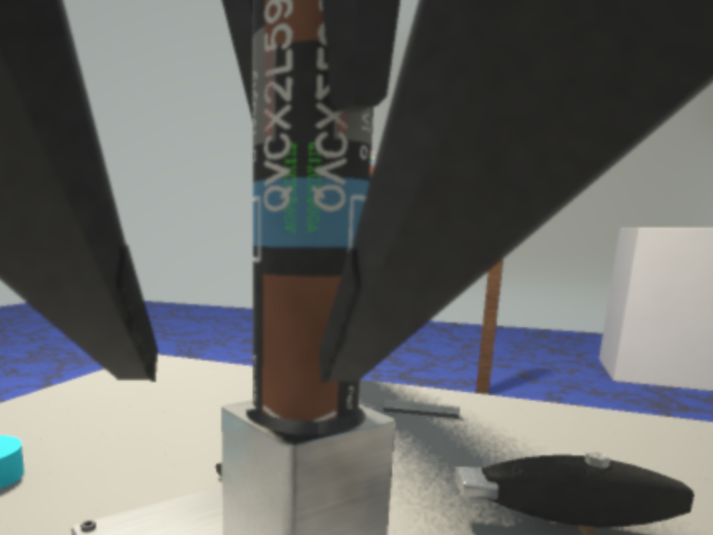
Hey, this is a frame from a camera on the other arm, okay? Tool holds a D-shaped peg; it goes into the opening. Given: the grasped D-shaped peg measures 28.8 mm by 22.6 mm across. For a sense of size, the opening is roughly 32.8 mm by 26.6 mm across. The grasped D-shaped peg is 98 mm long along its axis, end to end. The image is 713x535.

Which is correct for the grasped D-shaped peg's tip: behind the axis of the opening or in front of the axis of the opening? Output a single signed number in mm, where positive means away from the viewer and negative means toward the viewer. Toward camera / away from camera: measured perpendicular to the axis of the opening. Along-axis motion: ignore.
-0.2

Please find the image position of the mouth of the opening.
[305, 412]

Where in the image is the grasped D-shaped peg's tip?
[305, 402]

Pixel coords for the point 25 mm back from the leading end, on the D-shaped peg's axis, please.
[307, 311]

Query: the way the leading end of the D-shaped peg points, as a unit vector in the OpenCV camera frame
[0.00, 0.97, 0.23]

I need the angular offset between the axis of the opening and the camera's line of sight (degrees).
71

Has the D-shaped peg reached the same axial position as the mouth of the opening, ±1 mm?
no

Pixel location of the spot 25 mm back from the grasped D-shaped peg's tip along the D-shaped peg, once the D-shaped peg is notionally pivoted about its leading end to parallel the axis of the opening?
[307, 311]

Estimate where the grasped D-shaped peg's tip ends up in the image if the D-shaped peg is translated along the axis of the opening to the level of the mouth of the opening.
[305, 412]
